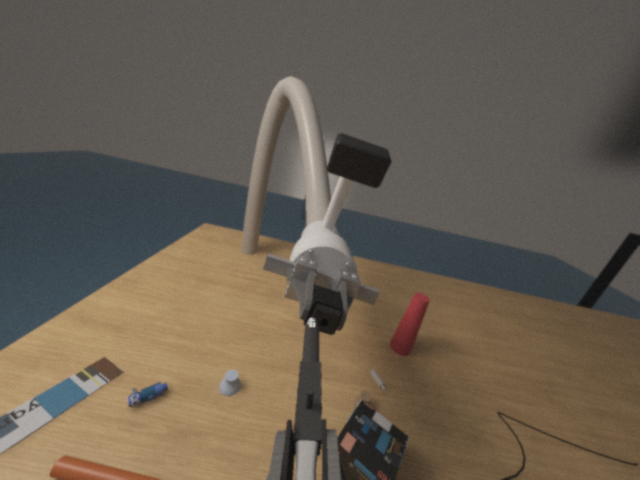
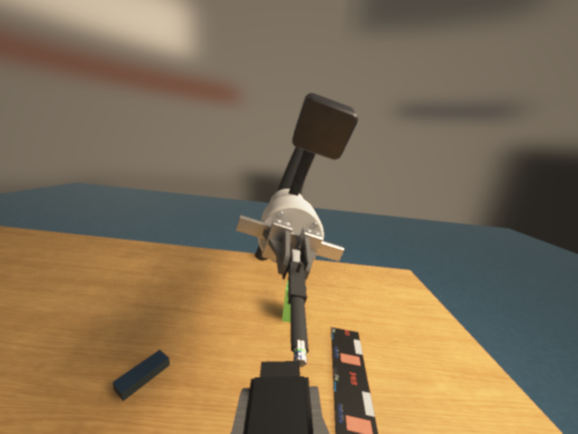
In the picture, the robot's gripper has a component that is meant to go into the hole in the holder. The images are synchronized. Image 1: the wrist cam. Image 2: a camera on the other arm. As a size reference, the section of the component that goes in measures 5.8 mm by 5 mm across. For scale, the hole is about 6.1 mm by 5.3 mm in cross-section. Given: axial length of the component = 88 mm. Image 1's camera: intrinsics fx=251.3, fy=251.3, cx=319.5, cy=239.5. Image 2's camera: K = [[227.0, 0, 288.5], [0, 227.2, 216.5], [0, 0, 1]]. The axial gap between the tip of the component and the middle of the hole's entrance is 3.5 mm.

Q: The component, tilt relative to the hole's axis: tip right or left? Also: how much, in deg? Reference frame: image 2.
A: 0 deg
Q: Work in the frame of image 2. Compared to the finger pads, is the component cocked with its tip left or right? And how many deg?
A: 0 deg
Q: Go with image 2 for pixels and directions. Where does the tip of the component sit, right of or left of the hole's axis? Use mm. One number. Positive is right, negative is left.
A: 8
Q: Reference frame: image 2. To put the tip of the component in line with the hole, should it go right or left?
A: Left
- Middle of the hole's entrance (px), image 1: [324, 322]
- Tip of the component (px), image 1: [312, 321]
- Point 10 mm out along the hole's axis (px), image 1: [325, 332]
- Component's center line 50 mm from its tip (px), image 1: [309, 392]
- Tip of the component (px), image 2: [300, 363]
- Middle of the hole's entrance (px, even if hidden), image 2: [281, 373]
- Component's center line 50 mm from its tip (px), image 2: [296, 285]
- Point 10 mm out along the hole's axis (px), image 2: [281, 350]
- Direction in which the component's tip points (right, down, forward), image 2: [0.00, 0.39, -0.92]
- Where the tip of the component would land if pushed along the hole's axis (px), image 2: [300, 371]
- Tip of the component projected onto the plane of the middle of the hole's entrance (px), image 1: [312, 318]
